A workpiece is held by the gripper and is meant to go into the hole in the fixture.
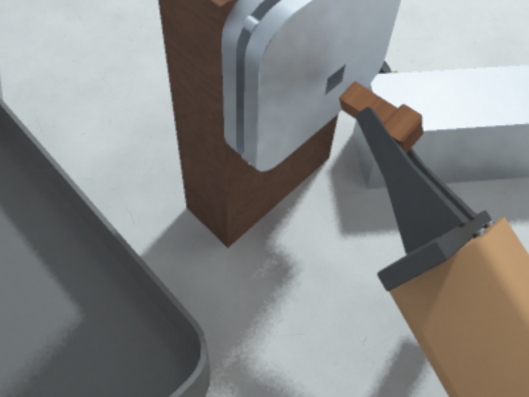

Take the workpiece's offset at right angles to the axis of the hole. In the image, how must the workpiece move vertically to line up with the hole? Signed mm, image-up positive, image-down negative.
+2.0 mm
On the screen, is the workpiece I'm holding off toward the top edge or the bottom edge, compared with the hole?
bottom
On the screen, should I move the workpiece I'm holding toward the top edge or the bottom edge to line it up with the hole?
top
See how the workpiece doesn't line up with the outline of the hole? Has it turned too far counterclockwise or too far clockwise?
counterclockwise
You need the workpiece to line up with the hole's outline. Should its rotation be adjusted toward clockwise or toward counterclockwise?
It should be adjusted toward clockwise.
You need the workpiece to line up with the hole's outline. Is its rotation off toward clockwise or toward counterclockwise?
It's off toward counterclockwise.
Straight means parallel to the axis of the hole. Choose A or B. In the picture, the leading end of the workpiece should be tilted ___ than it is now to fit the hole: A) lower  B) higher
B
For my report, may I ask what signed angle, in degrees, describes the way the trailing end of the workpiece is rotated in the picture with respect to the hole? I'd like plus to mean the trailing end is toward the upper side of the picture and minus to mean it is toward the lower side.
+3°
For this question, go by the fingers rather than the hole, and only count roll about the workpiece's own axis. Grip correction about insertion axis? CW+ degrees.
-27°
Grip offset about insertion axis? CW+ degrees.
+27°
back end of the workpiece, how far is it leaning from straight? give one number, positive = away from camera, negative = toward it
-5°
